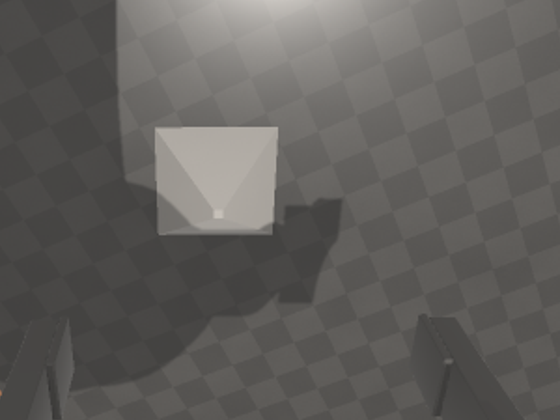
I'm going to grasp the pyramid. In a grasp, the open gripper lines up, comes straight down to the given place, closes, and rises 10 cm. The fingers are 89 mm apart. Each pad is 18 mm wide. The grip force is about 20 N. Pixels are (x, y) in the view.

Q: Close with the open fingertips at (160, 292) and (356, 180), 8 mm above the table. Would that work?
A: No.
